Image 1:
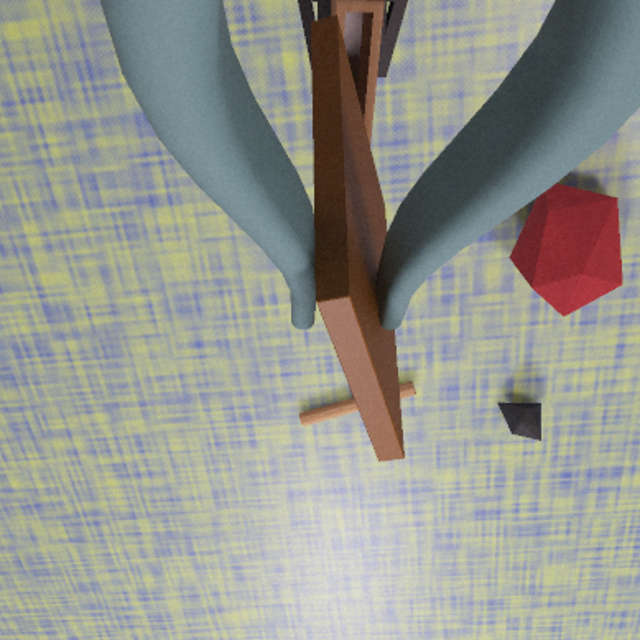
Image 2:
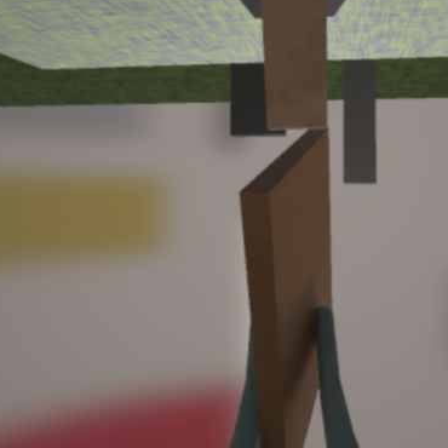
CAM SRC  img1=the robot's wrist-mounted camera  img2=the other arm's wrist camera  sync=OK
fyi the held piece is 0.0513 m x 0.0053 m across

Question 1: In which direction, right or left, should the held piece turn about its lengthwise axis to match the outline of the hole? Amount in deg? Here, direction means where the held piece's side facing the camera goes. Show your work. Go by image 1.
Across its leading end, its midline runs from (340, 126) to (363, 120)
Matched to the hole, that would run from (339, 123) to (364, 123)
So it's rolled about 16° left
=> 16° right

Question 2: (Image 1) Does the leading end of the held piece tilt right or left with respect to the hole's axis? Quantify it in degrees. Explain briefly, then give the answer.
Leading end at (352, 123)
50 mm back along its center line: (361, 299)
If it were straight, that would be at (357, 301)
The difference has a component of 3.7 px right
At about 5.32 px/mm, that's 3.7 / 5.32 = 0.7 mm
Its back end leans asin(0.7 / 50) = 1° that way, so its leading end points left
=> 1° left

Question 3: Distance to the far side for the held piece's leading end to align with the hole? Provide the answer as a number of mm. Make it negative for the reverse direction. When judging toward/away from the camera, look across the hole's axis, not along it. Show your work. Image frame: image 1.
Image 1: leading end at (352, 123), hole at (352, 117)
Image 2: leading end at (295, 150), hole at (296, 103)
Let g be the gap along the axis, d the offset away from image 1's camera, and s the offset to the right in image 1
s ≈ 0.0 mm
In image 1 it looks 1.3 mm out along the axis: 0.63 g + 0.78 d = 1.3
In image 2 it looks 10.5 mm out along the axis: 0.99 g - 0.15 d + 0.01 s = 10.5
Solving: g = 9.7 mm, d = -6.1 mm
=> 6.1

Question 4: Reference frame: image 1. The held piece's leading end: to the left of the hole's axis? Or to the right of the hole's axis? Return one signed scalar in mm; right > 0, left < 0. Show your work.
Leading end at (352, 123), hole at (352, 117)
Gap along the axis ≈ 9.7 mm
Pushed straight in, it lands at (351, 94)
Its miss has a component of 0.2 px left
Scale that way ≈ 4.41 px/mm
Offset = 0.2 / 4.41 = 0.0 mm
=> 0.0

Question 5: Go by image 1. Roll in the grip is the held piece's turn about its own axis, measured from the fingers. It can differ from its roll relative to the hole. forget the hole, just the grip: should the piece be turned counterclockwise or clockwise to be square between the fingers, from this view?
clockwise

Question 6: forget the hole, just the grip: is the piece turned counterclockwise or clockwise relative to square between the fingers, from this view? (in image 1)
counterclockwise

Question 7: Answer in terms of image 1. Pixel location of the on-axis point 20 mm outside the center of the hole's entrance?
(354, 178)

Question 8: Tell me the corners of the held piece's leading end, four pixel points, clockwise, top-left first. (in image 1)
(310, 21), (337, 14), (385, 205), (363, 209)

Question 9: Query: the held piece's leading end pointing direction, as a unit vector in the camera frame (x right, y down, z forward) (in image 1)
[0.00, -0.85, 0.52]

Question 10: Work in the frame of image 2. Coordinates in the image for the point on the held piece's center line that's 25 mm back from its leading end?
(300, 249)

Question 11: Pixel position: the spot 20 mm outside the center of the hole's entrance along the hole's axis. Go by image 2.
(299, 183)

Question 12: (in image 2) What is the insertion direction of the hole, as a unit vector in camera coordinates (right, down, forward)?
[-0.02, -0.96, -0.29]

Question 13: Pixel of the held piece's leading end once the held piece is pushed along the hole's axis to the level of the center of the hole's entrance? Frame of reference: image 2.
(294, 107)
